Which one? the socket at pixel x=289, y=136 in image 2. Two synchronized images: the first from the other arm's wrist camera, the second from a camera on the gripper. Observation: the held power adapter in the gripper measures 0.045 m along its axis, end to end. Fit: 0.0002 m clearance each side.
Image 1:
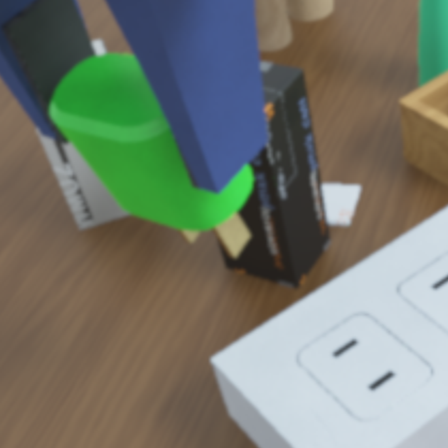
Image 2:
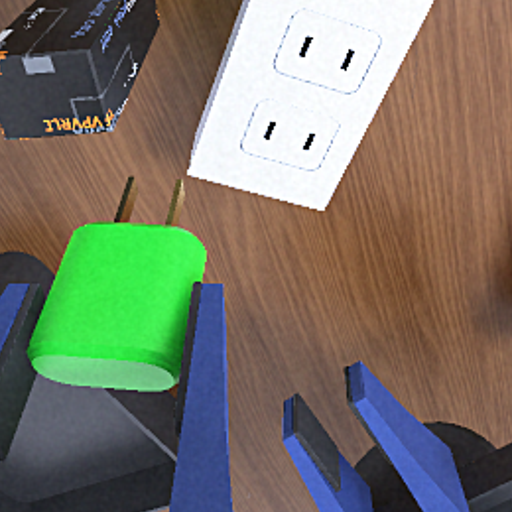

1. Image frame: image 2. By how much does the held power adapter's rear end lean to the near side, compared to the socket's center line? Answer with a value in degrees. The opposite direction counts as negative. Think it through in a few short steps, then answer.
Tip at (157, 184)
30 mm back along its center line: (125, 297)
If it were straight, that would be at (131, 279)
The difference has a component of 22.0 px to the far side
At about 3.15 px/mm, that's 22.0 / 3.15 = 7.0 mm
Its rear end leans asin(7.0 / 30) = 13° that way, so its tip points to the near side
So: -13

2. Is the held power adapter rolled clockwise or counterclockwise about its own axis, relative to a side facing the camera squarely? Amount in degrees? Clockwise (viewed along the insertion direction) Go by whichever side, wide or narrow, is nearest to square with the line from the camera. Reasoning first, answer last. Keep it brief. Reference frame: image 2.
Across its tip, its midline runs from (131, 182) to (184, 185)
Square to the camera, that would run from (131, 177) to (183, 190)
So it's rolled about 18° counterclockwise
So: 18° counterclockwise

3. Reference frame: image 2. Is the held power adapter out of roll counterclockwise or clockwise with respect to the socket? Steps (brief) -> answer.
Across its tip, its midline runs from (131, 182) to (184, 185)
Matched to the socket, that would run from (131, 177) to (183, 191)
So it's rolled about 20° counterclockwise
So: counterclockwise

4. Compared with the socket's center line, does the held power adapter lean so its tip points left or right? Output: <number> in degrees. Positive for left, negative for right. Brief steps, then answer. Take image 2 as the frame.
Tip at (157, 184)
30 mm back along its center line: (125, 297)
If it were straight, that would be at (131, 279)
The difference has a component of 7.1 px left
At about 4.64 px/mm, that's 7.1 / 4.64 = 1.5 mm
Its rear end leans asin(1.5 / 30) = 3° that way, so its tip points right
So: -3

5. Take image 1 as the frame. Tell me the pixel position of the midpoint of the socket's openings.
(363, 364)

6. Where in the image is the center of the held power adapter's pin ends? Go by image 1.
(218, 239)

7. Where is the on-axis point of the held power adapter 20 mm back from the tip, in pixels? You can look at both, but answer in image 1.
(179, 180)

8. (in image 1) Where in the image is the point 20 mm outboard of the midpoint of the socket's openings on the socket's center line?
(354, 302)

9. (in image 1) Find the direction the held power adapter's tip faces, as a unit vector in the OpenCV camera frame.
[0.30, 0.55, 0.78]

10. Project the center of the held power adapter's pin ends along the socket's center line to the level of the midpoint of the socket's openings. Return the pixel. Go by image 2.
(171, 133)

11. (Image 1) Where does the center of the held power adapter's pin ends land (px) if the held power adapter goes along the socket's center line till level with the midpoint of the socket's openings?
(238, 308)

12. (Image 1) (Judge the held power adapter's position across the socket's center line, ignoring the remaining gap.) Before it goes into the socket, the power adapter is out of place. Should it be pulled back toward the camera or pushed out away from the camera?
Pulled back

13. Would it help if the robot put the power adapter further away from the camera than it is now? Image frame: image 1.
No
